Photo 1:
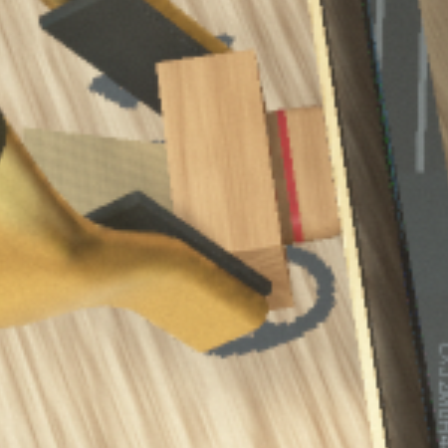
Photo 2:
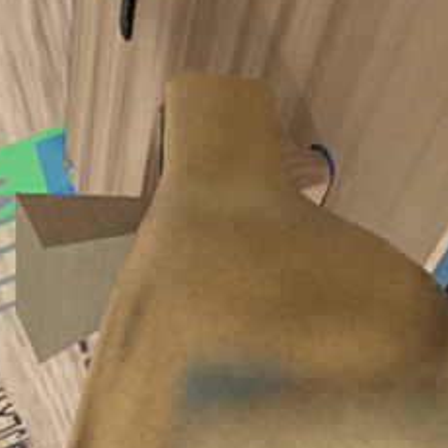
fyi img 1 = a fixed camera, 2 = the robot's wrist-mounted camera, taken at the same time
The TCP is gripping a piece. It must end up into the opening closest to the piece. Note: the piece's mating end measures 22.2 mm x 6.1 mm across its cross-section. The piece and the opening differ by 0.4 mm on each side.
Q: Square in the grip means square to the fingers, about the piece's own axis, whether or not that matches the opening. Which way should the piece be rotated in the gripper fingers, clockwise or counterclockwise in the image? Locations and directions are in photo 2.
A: Counterclockwise
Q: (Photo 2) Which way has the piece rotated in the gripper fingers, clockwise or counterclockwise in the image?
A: Clockwise
